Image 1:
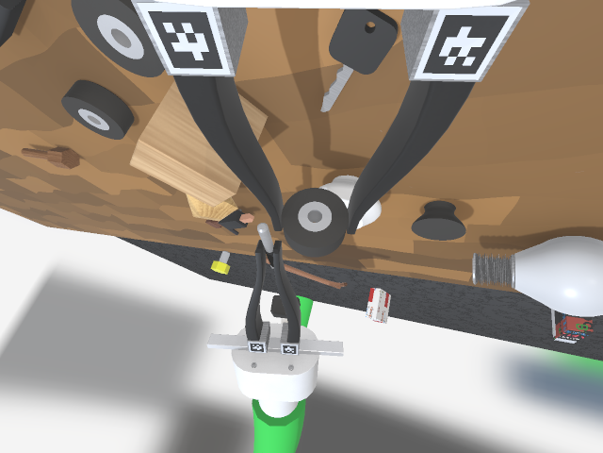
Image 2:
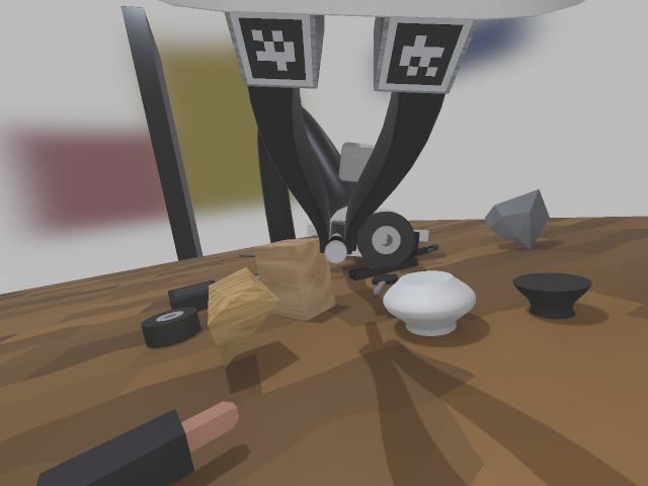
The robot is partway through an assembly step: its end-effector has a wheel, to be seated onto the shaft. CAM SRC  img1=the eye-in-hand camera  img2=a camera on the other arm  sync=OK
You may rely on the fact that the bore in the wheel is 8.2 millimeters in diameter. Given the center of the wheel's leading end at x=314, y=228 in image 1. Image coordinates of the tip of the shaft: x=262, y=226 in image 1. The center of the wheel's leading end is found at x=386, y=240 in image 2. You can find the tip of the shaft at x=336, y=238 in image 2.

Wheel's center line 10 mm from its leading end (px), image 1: x=314, y=221
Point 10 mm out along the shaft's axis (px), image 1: x=259, y=219
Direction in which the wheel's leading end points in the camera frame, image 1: [0.02, 0.42, 0.91]
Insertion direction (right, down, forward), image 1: [0.02, 0.42, 0.91]
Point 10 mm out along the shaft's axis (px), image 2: x=336, y=237
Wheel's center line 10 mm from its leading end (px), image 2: x=383, y=239
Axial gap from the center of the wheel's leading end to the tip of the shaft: 2 mm
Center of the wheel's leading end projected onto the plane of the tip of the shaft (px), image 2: x=386, y=240
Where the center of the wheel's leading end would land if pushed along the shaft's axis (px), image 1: x=314, y=229

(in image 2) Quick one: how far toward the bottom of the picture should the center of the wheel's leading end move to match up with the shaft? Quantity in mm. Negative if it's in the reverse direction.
-1

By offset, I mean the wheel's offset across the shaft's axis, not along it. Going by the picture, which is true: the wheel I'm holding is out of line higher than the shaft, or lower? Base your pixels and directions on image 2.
lower

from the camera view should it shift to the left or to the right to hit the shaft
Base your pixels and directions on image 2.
to the left

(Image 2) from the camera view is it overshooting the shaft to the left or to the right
to the right

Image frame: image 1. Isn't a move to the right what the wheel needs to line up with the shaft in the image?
No

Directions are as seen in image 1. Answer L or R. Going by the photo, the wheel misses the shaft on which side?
R

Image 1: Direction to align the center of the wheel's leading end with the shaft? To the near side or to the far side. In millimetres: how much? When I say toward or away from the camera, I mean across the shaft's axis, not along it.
8 mm to the far side

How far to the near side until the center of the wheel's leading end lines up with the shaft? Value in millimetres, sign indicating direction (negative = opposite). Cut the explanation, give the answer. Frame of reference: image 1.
-8
